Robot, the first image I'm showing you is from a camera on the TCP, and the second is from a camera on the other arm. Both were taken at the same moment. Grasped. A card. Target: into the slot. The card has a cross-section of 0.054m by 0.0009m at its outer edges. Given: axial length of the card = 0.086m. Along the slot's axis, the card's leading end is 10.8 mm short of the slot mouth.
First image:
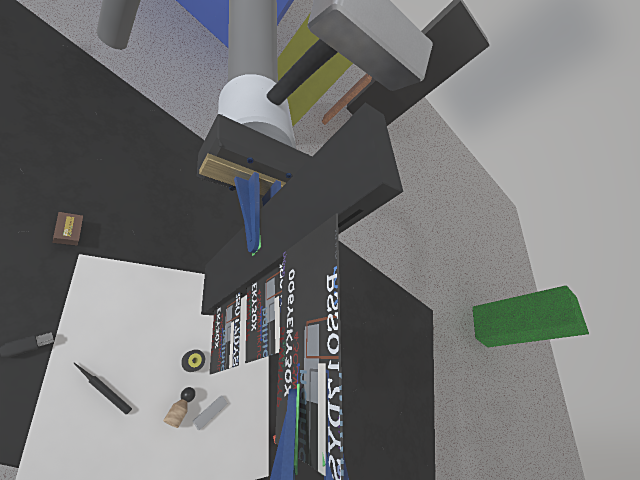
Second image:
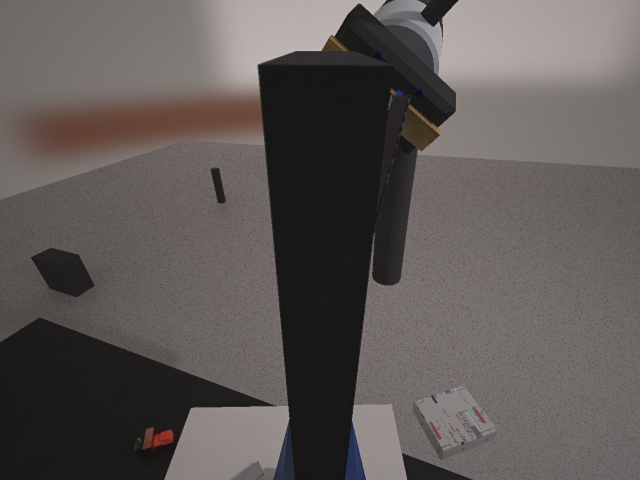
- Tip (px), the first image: x=306, y=236
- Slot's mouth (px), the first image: x=325, y=235
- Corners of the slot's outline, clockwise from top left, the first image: x=294, y=254, x=359, y=209, x=363, y=210, x=298, y=255
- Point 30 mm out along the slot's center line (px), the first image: x=330, y=289
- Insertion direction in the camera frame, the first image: [-0.08, -0.88, 0.46]
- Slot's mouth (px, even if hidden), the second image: x=322, y=229
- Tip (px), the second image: x=385, y=185
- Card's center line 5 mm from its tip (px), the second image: x=383, y=182
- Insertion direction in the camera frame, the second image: [-0.02, 0.54, -0.84]
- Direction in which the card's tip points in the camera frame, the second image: [-0.01, 0.41, -0.91]
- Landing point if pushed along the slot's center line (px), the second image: x=391, y=200
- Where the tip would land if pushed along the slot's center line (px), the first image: x=305, y=215

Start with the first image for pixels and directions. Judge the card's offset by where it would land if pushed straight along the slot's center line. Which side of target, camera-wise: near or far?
Near.

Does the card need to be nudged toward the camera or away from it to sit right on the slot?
Away from it

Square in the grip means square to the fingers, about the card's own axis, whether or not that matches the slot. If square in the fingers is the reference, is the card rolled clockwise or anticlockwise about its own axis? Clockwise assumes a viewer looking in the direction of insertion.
Clockwise

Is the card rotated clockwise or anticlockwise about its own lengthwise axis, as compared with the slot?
Anticlockwise

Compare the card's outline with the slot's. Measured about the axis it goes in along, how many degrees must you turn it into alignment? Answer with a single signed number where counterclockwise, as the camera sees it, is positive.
-10 degrees

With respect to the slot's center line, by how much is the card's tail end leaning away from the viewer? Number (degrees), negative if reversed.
7

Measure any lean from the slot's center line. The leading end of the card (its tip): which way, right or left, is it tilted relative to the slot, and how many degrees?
Right, 5°

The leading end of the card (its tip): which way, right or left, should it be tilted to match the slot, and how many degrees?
Left, 5°

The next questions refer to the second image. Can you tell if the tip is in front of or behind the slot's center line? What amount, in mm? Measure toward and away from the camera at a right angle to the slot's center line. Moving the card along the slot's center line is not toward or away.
In front, 6 mm

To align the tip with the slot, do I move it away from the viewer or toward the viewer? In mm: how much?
Away, 6 mm
